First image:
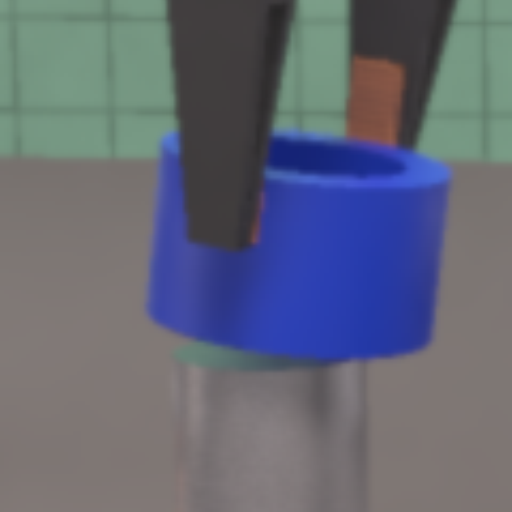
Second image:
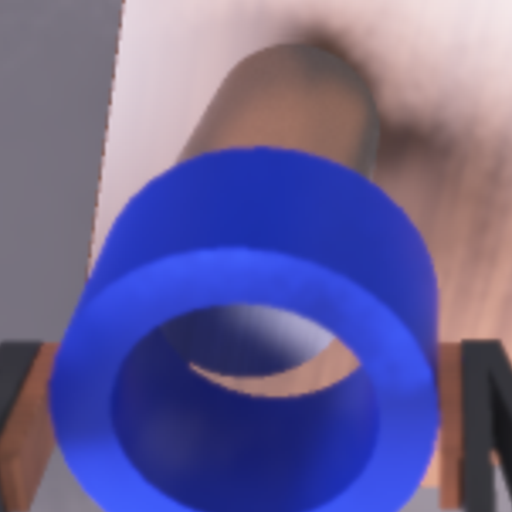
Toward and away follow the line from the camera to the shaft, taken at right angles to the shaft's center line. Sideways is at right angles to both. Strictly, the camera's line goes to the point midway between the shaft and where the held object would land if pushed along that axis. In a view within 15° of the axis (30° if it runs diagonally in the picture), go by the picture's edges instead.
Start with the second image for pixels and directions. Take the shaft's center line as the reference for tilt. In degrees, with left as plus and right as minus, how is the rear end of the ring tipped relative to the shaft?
-3°

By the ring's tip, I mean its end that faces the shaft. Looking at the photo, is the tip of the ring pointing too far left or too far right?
It's pointing too far left.

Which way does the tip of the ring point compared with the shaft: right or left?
Left

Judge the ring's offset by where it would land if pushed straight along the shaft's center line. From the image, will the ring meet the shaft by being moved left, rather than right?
Yes

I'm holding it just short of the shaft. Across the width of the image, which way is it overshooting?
To the right.

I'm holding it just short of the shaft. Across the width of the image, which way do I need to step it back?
To the left.

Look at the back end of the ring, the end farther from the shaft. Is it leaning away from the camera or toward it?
Away

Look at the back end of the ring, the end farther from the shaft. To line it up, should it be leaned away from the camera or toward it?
Toward it
